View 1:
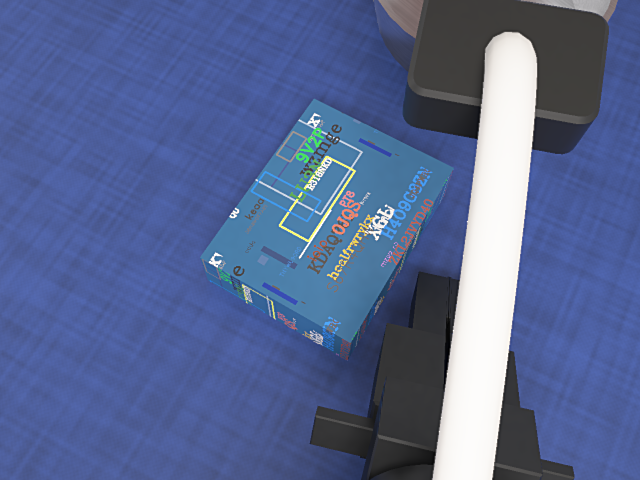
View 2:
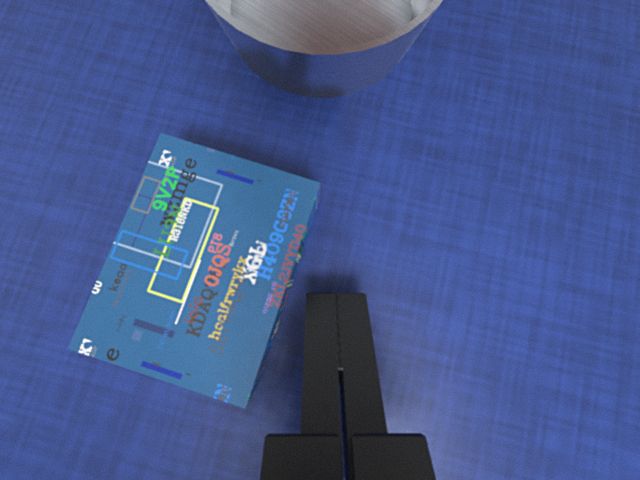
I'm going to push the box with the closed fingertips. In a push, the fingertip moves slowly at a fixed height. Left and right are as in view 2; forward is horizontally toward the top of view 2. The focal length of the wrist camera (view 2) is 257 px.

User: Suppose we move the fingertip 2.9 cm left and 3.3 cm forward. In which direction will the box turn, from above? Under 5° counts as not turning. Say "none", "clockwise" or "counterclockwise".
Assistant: counterclockwise

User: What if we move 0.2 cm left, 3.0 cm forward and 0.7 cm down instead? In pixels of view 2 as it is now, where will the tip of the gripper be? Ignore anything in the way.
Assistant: [330, 244]
